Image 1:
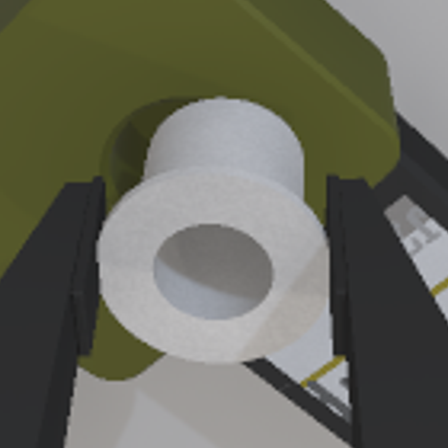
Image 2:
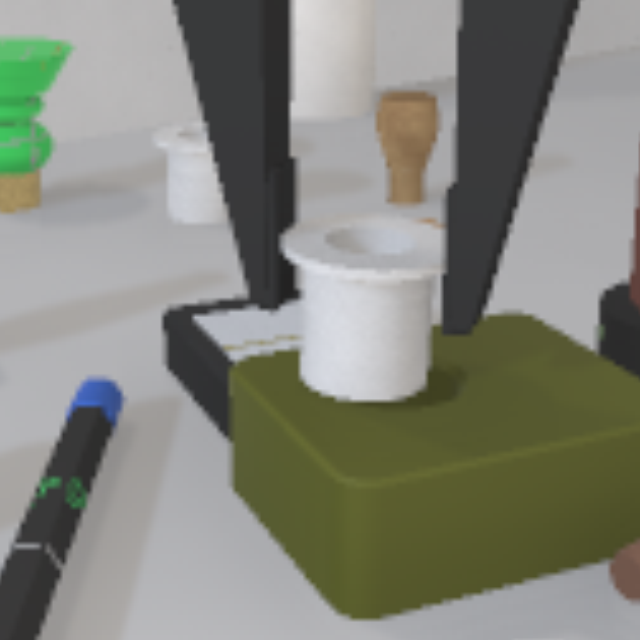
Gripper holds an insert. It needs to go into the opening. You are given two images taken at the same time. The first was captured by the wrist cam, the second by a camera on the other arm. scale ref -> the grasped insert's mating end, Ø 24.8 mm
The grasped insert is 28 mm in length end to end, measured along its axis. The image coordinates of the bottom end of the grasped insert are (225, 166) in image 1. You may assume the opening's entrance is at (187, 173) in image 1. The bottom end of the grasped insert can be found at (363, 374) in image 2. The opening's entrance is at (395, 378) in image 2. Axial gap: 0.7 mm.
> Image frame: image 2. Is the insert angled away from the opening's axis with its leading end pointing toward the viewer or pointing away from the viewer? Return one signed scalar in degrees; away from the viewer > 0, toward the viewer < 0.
1
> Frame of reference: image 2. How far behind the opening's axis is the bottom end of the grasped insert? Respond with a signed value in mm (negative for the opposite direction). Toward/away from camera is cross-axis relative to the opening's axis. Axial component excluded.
0.2
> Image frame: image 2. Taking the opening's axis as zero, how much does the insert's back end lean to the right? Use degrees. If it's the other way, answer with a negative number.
2
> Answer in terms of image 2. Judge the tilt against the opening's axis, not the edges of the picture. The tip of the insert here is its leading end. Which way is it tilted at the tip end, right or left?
left
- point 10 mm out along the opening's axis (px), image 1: (184, 209)
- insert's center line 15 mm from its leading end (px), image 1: (218, 221)
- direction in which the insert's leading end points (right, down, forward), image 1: [0.10, -0.56, 0.82]
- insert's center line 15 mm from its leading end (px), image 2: (367, 302)
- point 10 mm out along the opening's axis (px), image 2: (396, 330)
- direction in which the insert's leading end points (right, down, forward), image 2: [-0.03, 0.94, 0.34]
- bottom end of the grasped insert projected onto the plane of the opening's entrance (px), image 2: (363, 377)
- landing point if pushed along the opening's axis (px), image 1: (225, 164)
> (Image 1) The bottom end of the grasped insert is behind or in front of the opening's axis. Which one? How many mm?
in front, 2.3 mm
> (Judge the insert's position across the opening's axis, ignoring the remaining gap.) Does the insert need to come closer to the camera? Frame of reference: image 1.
No.
